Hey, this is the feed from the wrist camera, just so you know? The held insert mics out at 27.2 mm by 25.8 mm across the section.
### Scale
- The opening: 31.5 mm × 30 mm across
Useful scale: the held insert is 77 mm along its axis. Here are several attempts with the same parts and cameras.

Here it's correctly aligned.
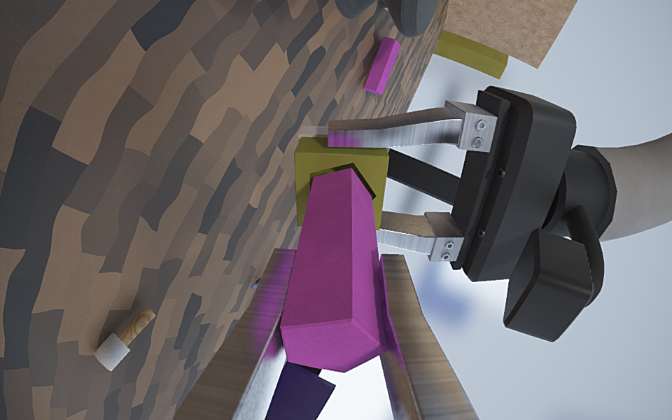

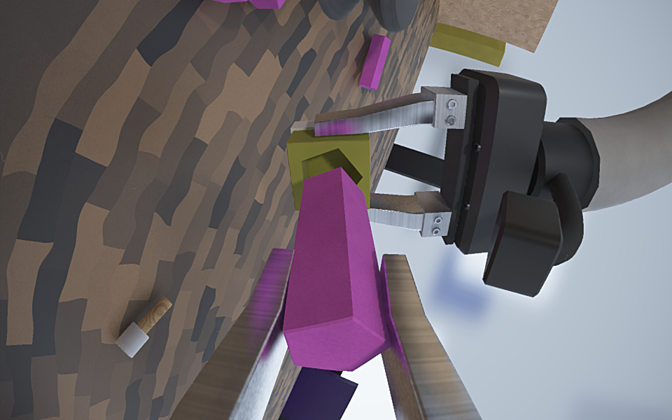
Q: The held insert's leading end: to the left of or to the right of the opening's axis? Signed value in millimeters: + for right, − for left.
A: 2.0
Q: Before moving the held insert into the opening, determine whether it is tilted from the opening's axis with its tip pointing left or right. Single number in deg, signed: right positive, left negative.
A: -3
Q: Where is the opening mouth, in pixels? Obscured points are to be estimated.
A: (329, 177)

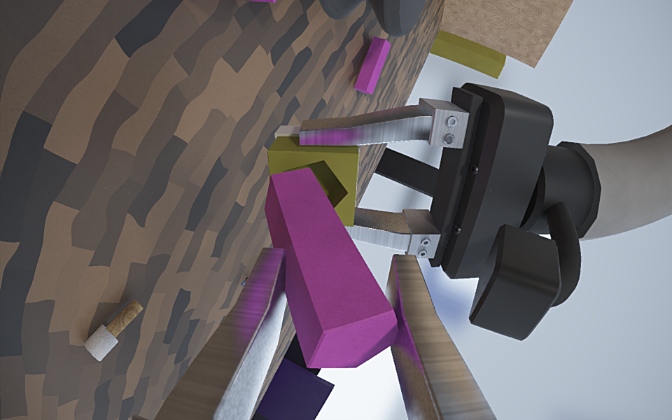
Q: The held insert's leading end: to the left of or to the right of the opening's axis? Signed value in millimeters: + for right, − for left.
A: -8.2
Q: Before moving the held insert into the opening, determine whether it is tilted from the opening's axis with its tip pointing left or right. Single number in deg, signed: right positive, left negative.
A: -21
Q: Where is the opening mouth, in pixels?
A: (312, 191)

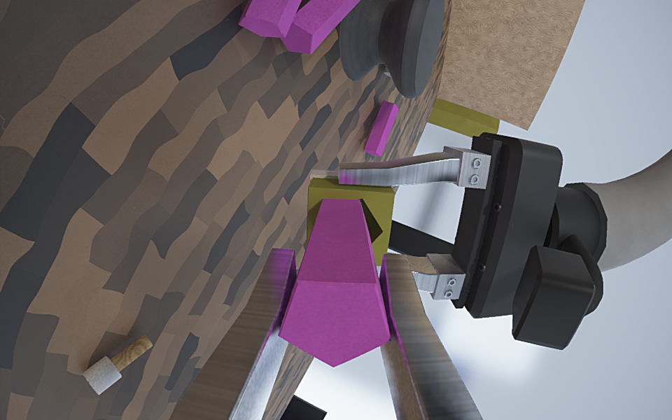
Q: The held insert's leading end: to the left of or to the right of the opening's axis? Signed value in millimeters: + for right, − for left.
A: -3.8
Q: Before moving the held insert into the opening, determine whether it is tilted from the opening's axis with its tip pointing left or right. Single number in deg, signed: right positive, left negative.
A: 0
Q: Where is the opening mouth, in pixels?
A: (348, 229)

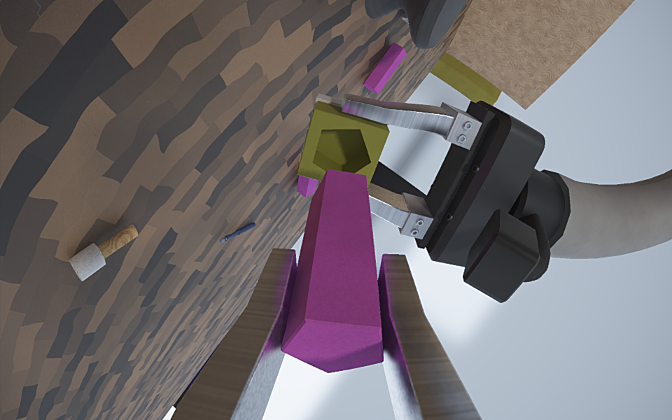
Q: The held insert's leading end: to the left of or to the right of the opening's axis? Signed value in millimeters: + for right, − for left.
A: 1.6
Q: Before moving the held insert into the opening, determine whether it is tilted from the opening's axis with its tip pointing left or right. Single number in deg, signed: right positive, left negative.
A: 0
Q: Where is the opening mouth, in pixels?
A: (341, 153)
